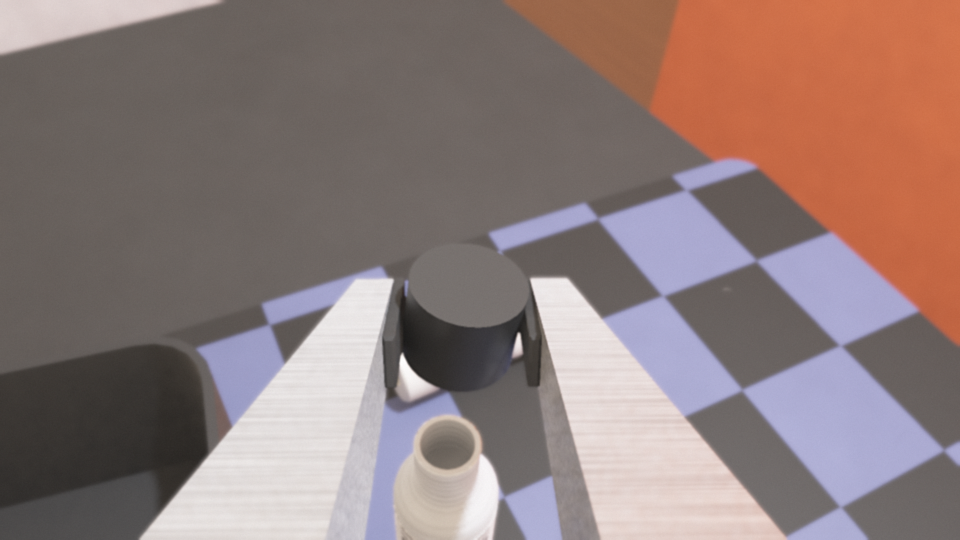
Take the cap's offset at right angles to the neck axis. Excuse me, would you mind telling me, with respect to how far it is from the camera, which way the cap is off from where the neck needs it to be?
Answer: Too far from the camera
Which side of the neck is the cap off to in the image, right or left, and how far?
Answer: Right, 0.9 mm
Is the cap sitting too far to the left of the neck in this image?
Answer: No
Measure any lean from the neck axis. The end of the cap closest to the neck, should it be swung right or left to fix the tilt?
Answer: It should be swung right.
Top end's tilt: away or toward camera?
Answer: away
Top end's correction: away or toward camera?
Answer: toward
